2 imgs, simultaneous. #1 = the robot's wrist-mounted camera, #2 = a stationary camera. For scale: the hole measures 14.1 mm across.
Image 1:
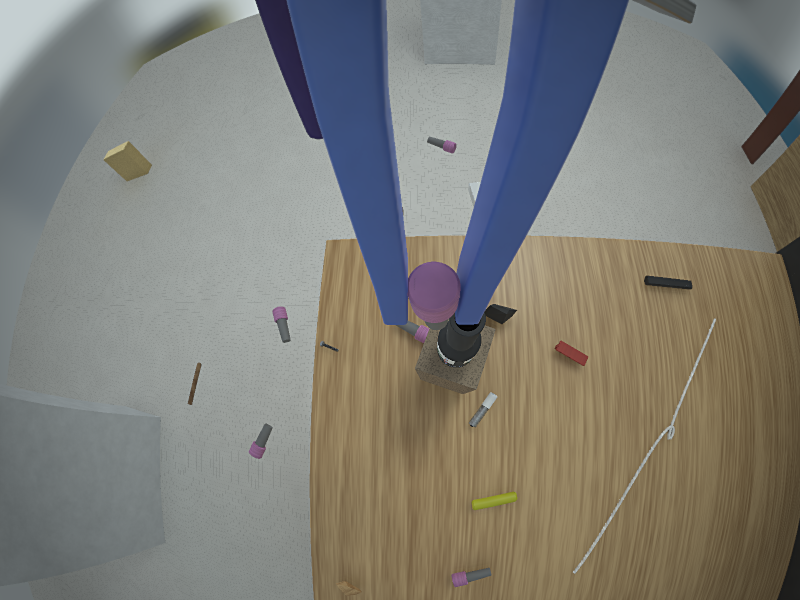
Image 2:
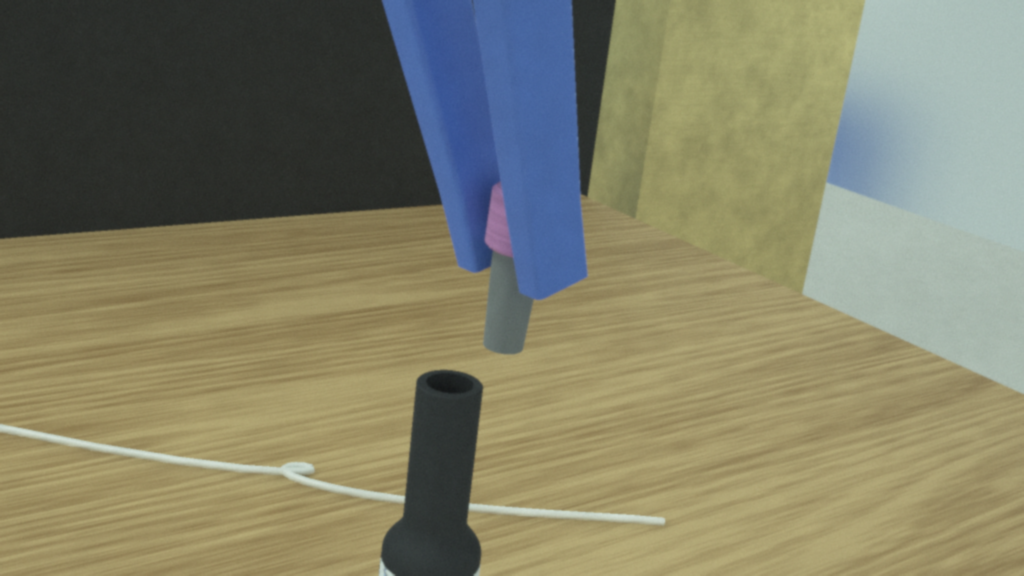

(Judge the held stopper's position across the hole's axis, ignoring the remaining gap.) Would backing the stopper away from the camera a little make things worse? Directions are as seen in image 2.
No
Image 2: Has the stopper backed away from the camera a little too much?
No
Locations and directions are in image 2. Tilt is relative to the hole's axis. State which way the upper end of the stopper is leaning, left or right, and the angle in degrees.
Right, 2 degrees
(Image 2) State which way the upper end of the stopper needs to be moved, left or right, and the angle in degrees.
Left, 2 degrees
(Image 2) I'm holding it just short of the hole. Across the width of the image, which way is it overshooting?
To the right.
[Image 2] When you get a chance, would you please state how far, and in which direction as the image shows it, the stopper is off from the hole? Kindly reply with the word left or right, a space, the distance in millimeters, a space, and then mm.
right 14 mm
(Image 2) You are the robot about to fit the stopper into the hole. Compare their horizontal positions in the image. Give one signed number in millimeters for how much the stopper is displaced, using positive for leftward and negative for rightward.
-14 mm
